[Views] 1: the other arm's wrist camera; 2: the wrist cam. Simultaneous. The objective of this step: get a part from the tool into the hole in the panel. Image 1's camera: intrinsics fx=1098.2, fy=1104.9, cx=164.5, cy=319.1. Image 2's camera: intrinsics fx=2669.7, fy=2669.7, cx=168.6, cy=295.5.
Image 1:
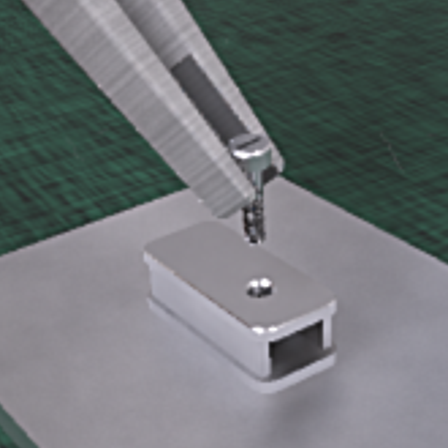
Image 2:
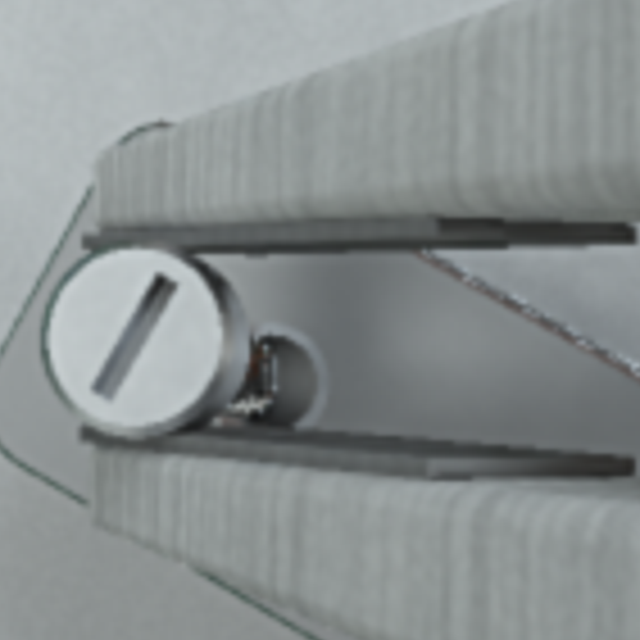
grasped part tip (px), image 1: (254, 238)
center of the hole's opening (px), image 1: (259, 288)
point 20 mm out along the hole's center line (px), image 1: (257, 225)
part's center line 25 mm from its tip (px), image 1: (250, 157)
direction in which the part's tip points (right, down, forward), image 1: [0.10, 0.78, 0.61]
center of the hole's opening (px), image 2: (268, 383)
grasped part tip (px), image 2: (236, 375)
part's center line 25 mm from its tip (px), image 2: (151, 343)
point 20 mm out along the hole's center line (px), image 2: (220, 389)
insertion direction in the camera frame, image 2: [0.19, 0.01, 0.98]
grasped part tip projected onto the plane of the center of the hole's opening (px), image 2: (273, 371)
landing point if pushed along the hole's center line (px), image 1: (257, 289)
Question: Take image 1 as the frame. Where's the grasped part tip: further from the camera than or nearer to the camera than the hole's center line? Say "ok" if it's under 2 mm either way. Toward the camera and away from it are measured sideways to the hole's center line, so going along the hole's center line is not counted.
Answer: ok
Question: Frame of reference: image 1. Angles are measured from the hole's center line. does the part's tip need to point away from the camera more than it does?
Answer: no
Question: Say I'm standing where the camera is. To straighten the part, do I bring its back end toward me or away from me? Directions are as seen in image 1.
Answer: Away
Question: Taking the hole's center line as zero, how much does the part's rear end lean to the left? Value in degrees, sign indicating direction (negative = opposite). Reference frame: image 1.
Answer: 1
